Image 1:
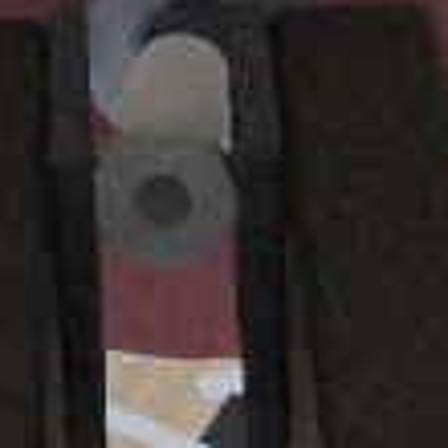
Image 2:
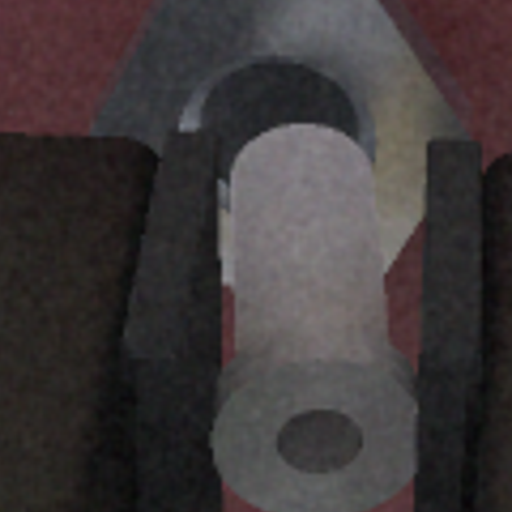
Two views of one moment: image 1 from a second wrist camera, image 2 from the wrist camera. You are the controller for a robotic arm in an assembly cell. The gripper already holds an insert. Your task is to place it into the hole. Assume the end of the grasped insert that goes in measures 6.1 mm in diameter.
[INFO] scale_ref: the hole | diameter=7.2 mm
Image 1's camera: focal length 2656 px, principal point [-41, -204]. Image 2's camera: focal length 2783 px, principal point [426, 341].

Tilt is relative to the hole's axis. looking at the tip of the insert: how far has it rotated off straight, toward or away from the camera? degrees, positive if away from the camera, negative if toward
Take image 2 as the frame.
-5.0°

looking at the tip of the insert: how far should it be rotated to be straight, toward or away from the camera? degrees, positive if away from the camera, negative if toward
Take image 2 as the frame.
+5.0°

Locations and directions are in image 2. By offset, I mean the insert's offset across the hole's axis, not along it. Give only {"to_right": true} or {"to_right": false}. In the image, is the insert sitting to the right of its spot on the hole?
{"to_right": true}

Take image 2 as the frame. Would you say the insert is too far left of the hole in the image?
No

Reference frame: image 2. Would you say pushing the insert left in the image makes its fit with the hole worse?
No

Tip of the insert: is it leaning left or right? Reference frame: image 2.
Left.
